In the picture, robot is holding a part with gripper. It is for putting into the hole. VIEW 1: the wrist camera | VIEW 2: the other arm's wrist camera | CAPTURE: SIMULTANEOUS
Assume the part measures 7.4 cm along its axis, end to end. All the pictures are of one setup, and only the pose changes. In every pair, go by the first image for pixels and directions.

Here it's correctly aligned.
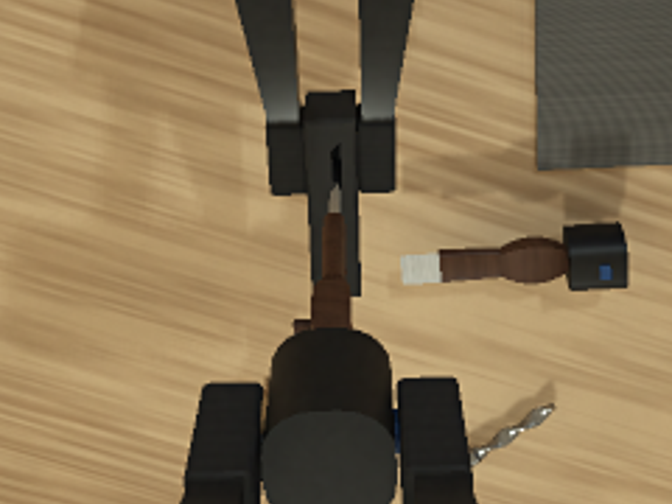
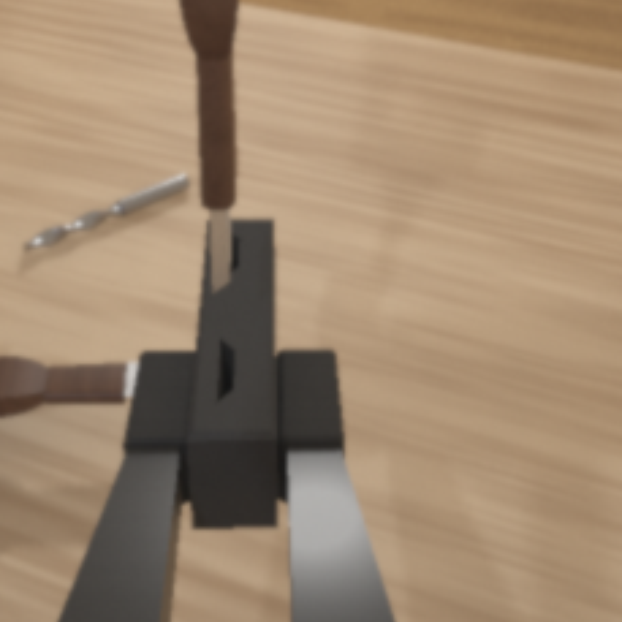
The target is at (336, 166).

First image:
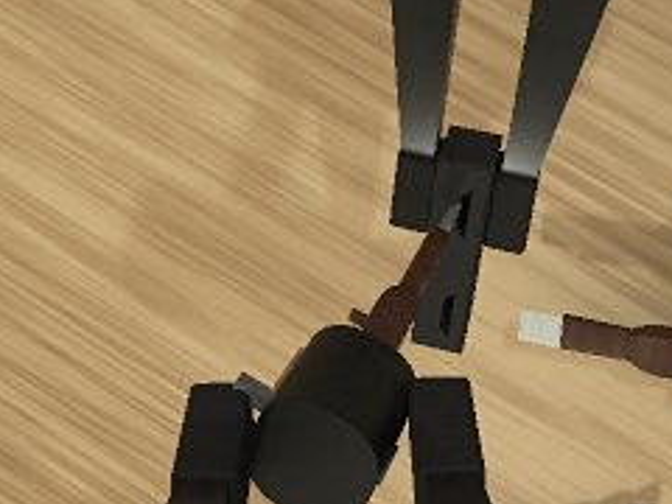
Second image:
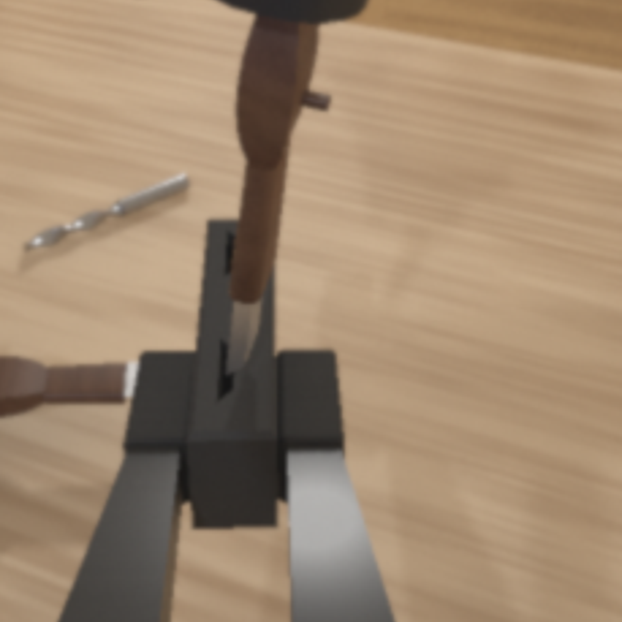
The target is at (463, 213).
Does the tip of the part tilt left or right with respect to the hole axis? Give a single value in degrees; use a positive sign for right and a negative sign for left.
7

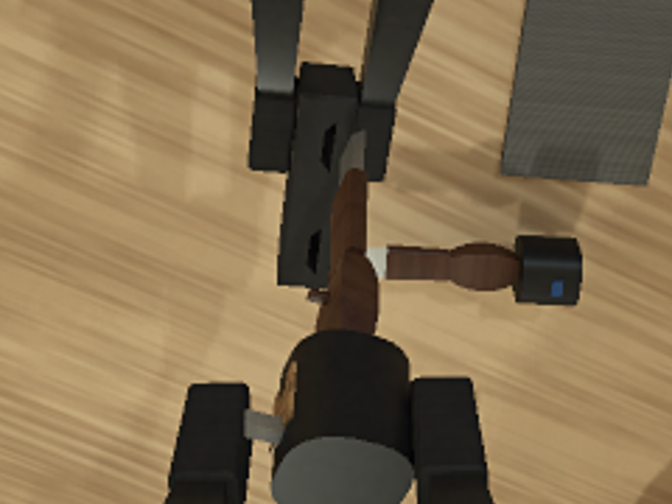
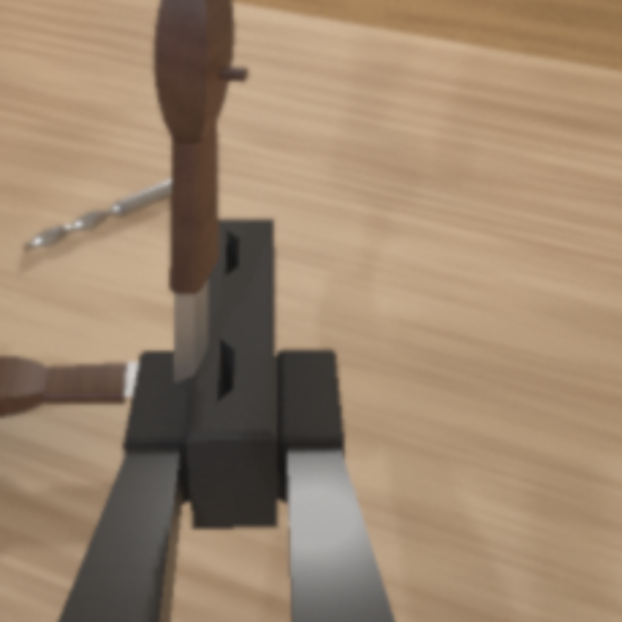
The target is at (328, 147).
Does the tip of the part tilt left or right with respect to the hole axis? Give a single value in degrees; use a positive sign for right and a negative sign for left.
4
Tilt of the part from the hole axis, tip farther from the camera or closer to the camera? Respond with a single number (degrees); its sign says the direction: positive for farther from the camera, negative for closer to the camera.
-12

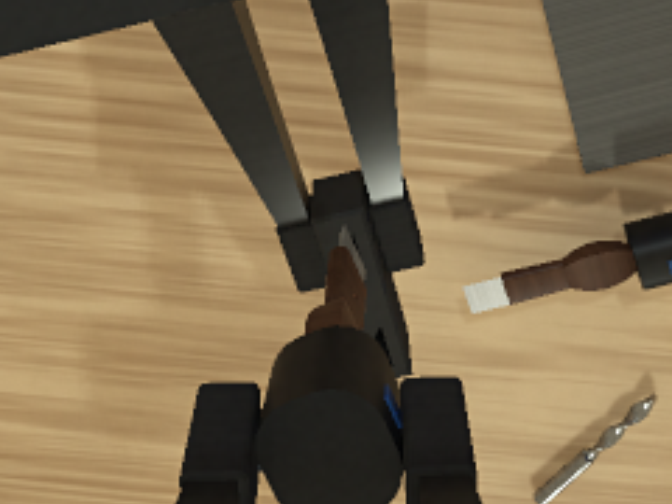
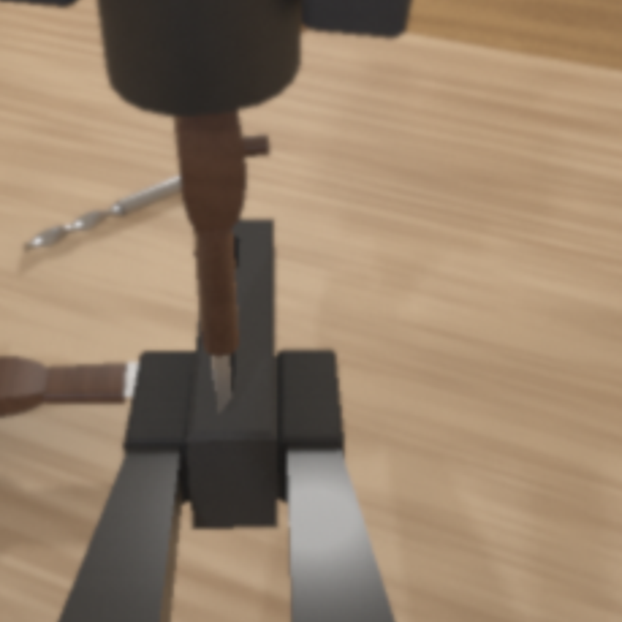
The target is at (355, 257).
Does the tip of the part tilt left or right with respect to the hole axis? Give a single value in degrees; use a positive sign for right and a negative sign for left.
3
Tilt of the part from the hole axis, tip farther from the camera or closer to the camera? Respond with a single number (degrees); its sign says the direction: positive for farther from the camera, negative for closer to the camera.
11

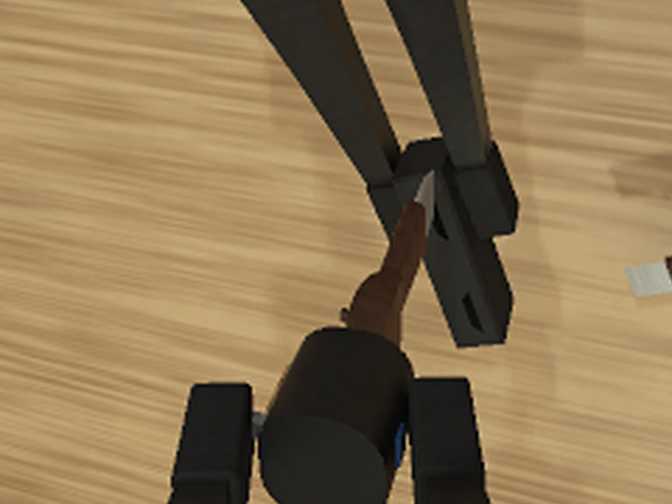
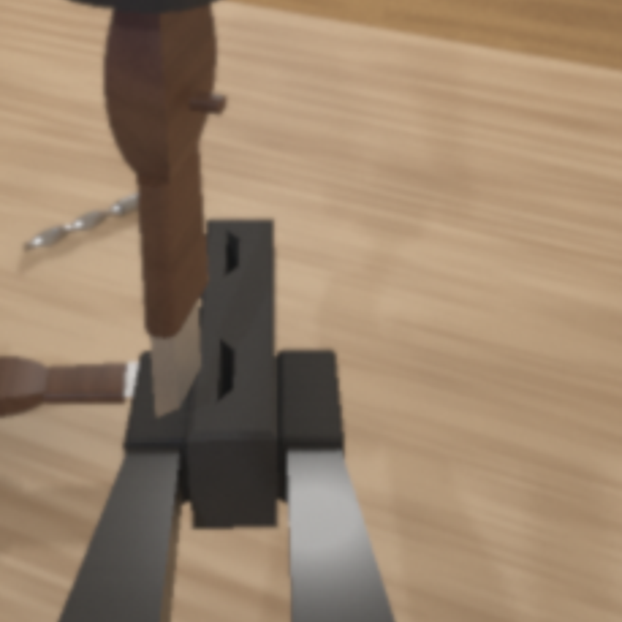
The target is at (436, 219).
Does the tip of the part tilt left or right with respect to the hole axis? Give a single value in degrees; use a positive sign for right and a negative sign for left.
0
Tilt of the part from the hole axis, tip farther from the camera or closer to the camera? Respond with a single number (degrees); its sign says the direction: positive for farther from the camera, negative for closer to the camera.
0

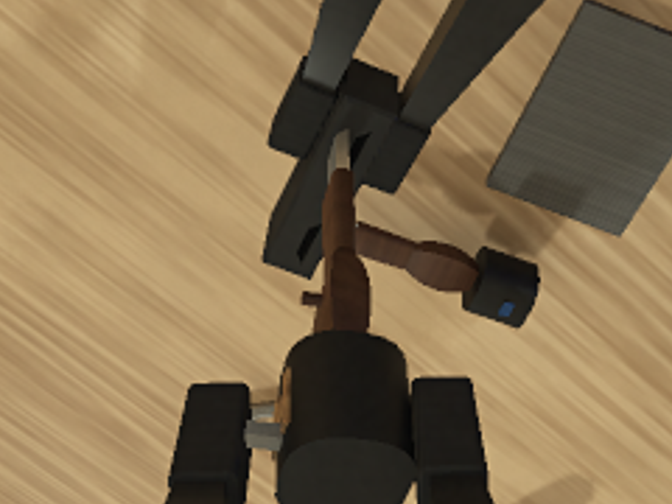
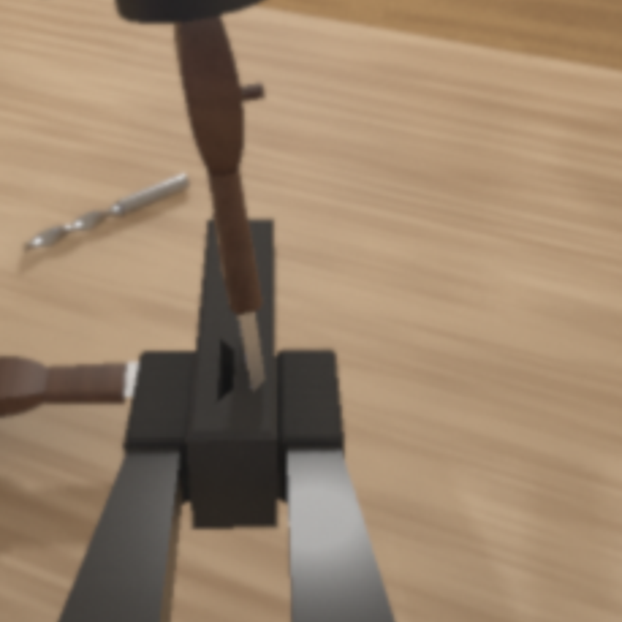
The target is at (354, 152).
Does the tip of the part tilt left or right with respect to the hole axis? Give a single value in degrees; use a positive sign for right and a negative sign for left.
-5
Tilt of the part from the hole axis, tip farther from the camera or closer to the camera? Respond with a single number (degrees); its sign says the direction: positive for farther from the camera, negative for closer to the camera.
-6
